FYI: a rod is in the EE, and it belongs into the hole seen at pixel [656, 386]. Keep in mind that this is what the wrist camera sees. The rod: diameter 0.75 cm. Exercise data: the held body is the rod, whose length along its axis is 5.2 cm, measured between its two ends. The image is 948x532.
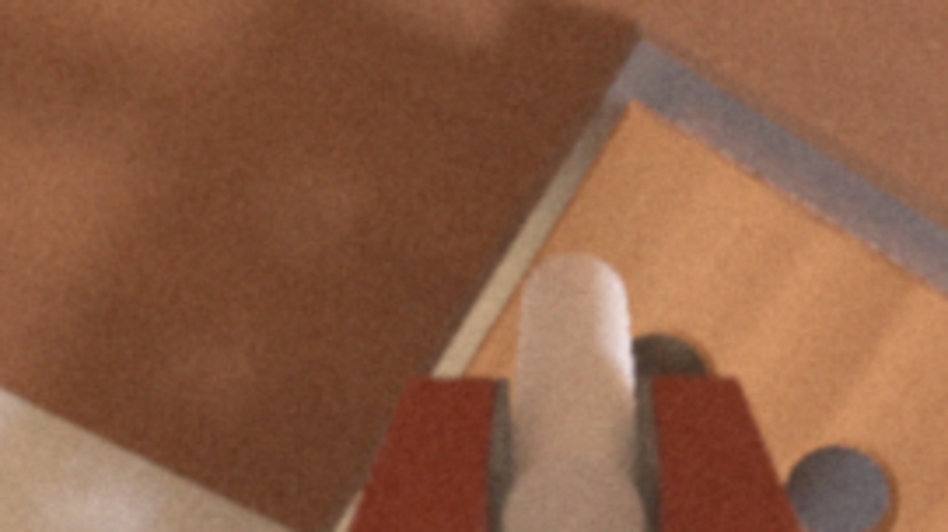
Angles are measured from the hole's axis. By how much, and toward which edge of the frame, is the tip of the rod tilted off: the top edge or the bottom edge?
2° toward the top edge
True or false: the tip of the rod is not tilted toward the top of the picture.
False
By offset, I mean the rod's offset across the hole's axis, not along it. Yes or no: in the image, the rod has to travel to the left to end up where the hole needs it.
No
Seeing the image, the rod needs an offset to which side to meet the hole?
The right
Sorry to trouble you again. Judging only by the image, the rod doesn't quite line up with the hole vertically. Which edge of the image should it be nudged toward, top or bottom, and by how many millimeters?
Bottom, 7 mm
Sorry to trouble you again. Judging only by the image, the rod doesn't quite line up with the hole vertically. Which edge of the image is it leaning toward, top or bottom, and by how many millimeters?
Top, 7 mm
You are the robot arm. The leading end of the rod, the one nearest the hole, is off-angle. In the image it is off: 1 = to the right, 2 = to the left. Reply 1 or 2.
2
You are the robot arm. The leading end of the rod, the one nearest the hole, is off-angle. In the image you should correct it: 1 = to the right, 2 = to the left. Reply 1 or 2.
1
